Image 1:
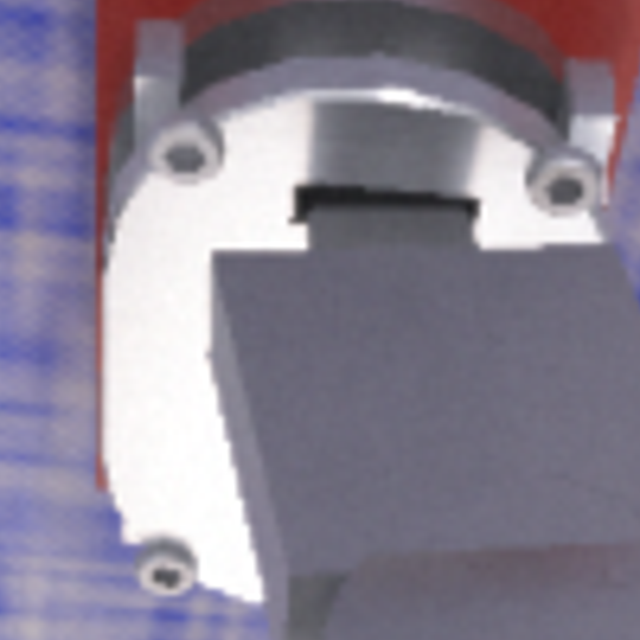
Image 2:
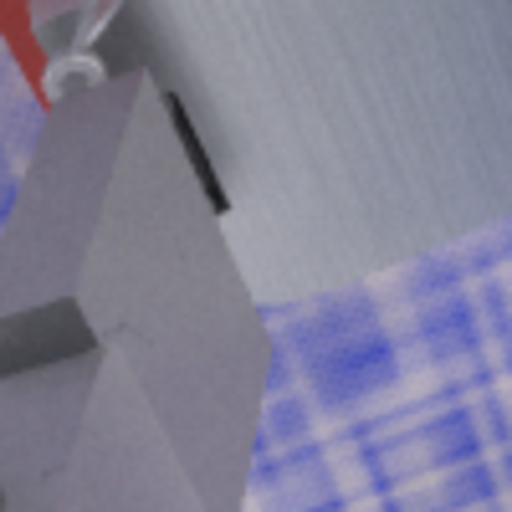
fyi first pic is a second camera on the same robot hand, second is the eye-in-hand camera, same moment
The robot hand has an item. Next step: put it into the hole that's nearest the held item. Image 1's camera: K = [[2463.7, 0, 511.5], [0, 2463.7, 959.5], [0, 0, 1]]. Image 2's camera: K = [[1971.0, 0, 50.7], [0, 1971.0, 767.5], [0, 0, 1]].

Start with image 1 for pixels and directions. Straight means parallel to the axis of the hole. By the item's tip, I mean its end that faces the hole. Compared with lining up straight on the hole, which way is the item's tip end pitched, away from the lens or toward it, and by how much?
Away from the lens, 11°
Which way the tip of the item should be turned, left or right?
It should be turned to the right.
